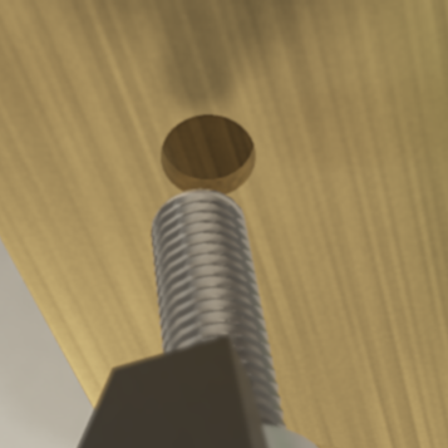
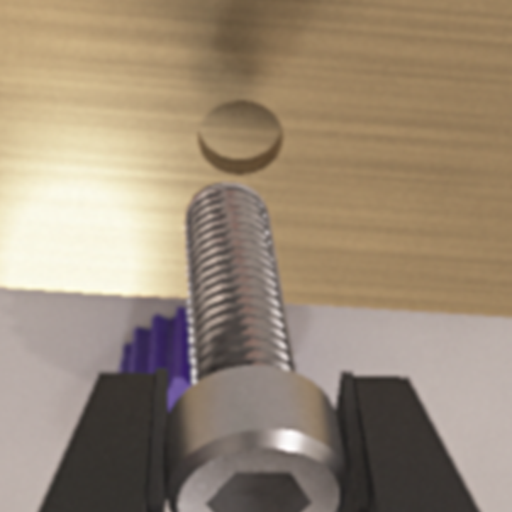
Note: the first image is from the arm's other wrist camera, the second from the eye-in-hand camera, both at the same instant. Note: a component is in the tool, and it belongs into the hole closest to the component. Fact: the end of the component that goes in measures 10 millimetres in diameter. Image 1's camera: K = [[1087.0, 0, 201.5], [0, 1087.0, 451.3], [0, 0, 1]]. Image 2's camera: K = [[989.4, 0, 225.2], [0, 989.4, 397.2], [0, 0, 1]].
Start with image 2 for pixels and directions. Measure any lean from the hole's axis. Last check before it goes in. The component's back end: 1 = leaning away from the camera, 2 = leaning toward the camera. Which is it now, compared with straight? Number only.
2
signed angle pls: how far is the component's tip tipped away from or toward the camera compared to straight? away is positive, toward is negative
+4.1°
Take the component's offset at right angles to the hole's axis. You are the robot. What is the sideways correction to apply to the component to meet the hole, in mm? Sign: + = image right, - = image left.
+2 mm
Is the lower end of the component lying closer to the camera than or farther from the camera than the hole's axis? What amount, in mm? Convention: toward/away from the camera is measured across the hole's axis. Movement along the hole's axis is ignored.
0 mm
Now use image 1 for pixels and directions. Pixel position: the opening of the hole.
(208, 157)
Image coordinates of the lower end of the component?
(197, 226)
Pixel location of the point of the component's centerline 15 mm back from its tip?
(212, 325)
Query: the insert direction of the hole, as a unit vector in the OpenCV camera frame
[0.00, -0.74, 0.67]
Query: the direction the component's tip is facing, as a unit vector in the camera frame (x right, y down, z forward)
[-0.09, -0.75, 0.65]
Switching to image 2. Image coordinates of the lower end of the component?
(226, 216)
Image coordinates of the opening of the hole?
(240, 138)
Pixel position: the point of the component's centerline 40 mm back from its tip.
(255, 474)
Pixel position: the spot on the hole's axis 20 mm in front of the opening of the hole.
(243, 239)
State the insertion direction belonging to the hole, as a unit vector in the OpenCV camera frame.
[0.00, -0.74, 0.67]
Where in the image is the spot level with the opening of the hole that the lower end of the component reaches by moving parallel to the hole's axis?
(225, 142)
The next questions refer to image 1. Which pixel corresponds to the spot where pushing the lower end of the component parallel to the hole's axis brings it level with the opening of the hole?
(197, 145)
